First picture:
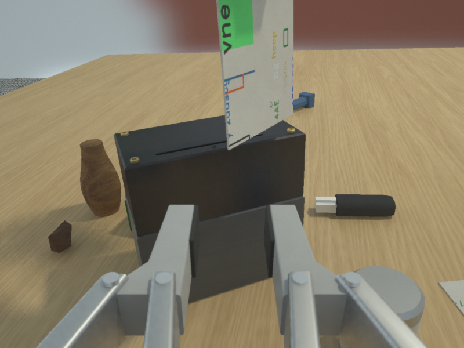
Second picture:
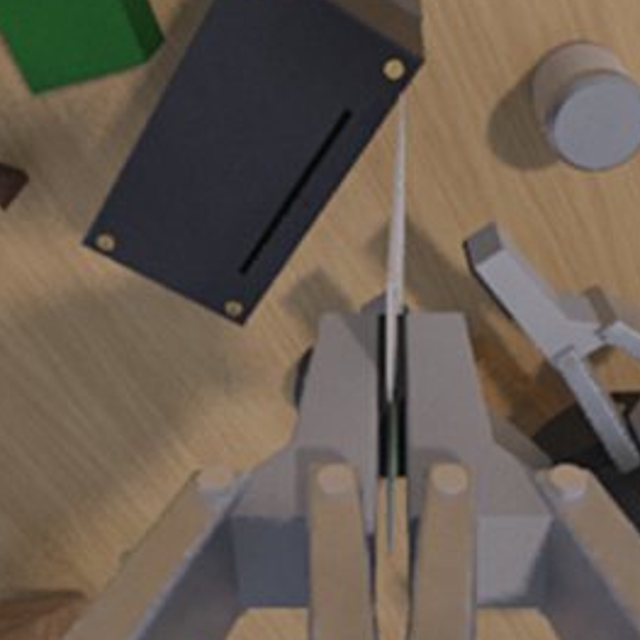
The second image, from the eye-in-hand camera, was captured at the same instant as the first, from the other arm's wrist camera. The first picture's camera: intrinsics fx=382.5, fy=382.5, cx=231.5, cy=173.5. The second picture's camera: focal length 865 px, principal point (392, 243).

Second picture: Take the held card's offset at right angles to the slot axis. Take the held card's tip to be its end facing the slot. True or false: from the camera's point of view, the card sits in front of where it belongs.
True
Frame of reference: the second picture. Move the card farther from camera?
Yes
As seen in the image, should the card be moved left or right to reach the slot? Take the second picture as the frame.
Left
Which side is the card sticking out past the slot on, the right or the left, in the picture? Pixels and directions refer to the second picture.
right
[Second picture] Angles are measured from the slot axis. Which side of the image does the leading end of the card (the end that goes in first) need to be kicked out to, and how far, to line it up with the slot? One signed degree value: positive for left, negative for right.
2°
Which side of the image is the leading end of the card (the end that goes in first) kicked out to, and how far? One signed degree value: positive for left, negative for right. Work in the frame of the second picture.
-2°
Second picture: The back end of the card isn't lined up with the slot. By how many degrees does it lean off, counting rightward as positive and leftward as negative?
-2°
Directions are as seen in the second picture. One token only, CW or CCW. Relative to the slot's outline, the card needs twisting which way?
CW
